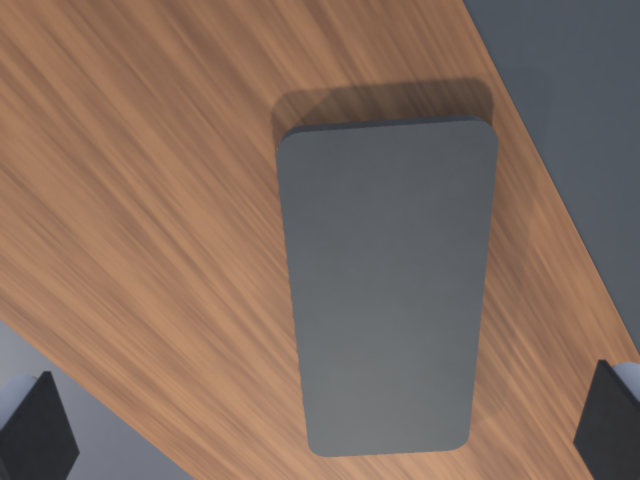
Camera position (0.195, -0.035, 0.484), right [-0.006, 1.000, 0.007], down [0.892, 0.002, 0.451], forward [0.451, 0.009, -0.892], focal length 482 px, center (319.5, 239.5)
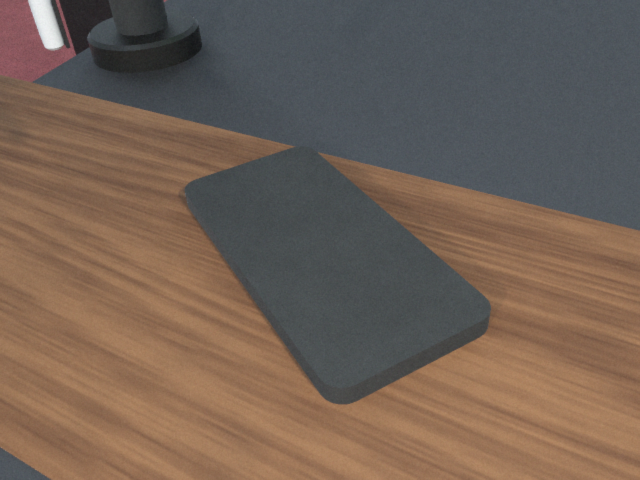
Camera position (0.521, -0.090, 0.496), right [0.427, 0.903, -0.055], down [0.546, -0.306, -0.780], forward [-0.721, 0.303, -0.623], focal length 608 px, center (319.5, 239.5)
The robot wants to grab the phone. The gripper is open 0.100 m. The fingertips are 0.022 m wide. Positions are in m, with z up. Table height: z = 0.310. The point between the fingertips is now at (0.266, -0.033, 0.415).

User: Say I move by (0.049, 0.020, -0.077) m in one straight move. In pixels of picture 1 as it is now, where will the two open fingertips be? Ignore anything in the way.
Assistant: (242, 352) and (503, 346)

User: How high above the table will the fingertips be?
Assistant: 0.028 m

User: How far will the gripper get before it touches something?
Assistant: All the way

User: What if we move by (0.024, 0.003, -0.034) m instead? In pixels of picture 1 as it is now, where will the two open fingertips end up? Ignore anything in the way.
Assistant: (152, 383) and (511, 376)

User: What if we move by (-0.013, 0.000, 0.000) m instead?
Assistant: (49, 358) and (602, 347)
